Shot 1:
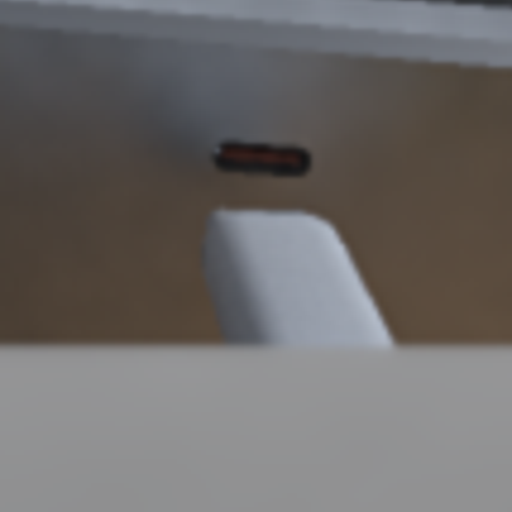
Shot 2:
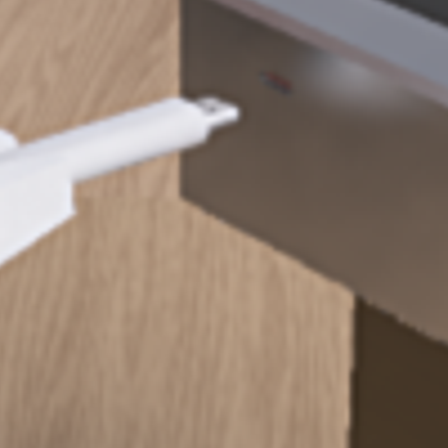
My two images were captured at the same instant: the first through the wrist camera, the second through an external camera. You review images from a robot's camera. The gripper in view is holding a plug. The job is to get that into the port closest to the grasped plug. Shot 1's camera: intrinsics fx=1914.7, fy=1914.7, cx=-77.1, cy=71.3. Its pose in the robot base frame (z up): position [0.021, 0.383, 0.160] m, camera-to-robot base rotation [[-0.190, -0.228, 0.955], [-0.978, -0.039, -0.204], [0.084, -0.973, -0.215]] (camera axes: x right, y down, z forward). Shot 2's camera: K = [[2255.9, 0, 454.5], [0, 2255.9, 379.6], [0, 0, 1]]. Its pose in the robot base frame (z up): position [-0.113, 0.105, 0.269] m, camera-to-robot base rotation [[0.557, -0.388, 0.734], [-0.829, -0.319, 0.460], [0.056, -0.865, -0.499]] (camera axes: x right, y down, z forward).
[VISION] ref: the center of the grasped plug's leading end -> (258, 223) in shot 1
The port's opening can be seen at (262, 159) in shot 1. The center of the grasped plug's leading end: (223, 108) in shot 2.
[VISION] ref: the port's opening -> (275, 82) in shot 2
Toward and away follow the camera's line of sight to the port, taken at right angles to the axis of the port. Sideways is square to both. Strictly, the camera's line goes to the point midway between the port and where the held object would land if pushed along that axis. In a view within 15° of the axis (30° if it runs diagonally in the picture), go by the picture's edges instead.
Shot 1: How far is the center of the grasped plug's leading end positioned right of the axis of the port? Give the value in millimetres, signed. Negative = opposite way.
-3.0

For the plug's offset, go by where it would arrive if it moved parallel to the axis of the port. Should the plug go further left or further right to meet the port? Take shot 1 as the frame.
right

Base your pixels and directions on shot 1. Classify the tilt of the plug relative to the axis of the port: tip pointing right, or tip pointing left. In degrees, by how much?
Right, 2°

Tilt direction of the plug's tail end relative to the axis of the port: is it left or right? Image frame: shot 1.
Left

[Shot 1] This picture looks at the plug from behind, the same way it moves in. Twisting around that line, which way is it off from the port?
Counterclockwise.

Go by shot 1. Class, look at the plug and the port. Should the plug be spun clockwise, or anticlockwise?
clockwise

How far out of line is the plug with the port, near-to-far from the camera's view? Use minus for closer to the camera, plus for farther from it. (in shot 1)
+1.3 mm

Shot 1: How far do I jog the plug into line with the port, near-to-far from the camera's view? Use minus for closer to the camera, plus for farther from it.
-1.3 mm

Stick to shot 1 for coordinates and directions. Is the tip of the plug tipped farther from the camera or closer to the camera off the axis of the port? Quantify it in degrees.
0°
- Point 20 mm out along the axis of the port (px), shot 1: (306, 228)
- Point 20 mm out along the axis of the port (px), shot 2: (182, 111)
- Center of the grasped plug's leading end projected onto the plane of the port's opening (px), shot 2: (269, 94)
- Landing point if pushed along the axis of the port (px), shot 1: (239, 189)

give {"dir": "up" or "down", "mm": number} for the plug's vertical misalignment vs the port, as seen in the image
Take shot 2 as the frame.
{"dir": "down", "mm": 1.6}

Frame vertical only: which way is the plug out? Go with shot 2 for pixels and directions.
Toward the bottom
